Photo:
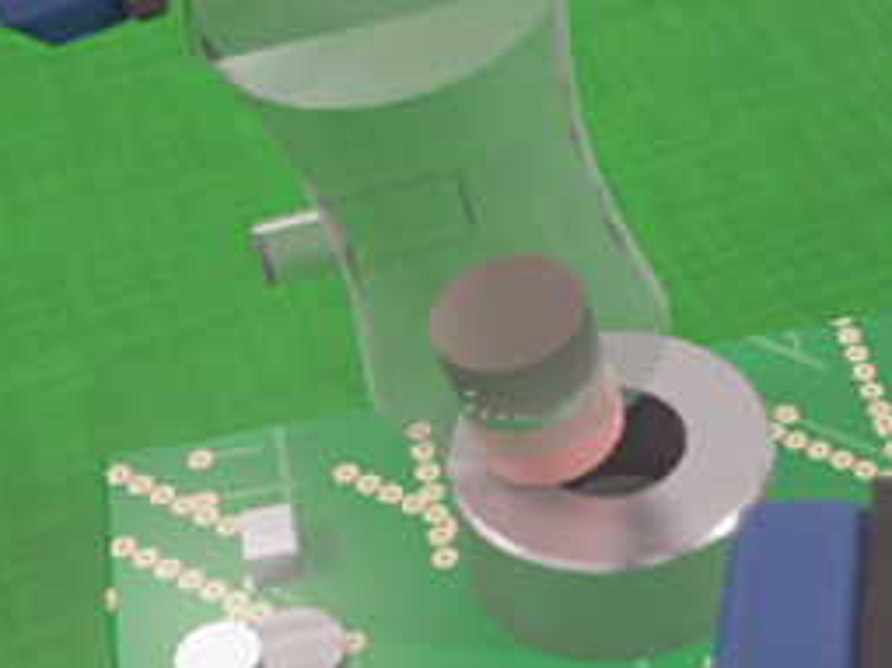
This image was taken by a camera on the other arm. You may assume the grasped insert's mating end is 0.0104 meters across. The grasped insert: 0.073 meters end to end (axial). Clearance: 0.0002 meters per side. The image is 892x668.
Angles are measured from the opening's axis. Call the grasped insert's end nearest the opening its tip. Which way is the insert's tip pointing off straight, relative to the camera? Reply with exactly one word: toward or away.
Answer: away

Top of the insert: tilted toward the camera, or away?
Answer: Toward

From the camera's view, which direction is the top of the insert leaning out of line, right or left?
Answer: Left

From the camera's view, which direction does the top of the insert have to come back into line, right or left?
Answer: Right

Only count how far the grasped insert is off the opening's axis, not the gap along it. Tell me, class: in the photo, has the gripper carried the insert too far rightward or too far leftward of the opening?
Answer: It has carried it too far leftward.

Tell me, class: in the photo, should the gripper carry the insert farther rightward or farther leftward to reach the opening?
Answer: It should carry it farther rightward.
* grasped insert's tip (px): (552, 428)
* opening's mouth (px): (611, 441)
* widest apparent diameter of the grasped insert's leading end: 142 px
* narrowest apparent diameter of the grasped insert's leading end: 105 px
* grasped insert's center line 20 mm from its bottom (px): (478, 236)
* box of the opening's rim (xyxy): [534, 387, 687, 497]
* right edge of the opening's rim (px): (687, 432)
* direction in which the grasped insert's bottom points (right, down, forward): [0.07, 0.64, 0.76]
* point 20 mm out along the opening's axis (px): (592, 232)
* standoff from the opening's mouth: 2 mm
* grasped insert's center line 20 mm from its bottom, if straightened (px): (525, 215)
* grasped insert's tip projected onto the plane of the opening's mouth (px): (553, 443)
